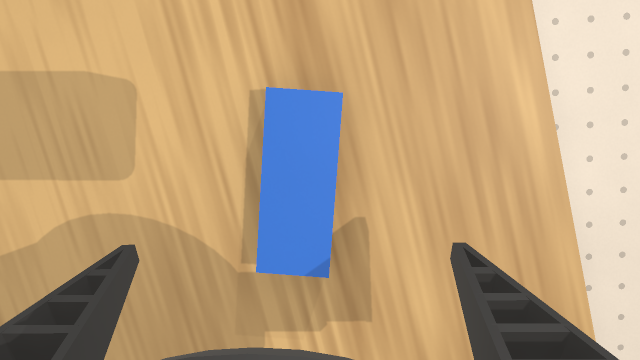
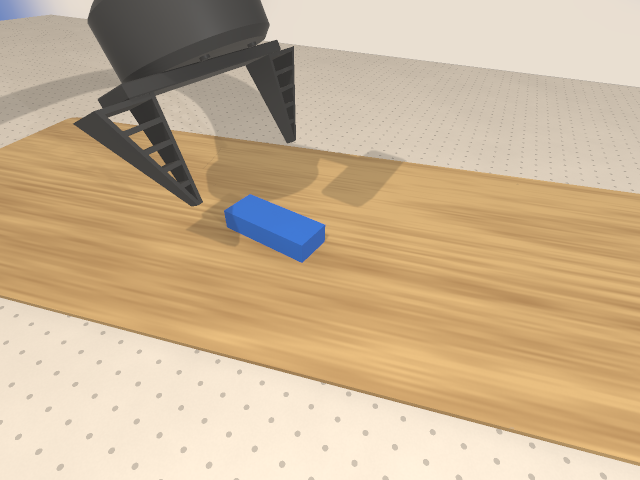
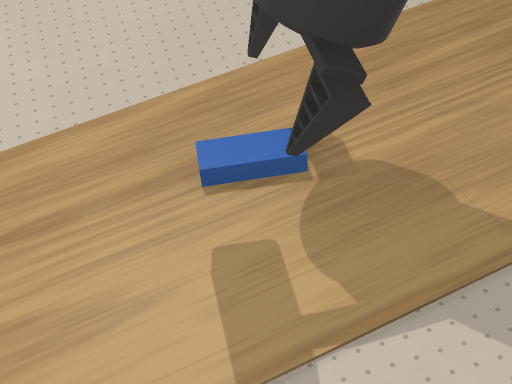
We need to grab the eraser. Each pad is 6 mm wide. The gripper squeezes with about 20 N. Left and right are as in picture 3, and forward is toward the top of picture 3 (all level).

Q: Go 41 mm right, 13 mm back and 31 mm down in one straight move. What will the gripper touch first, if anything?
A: Nothing
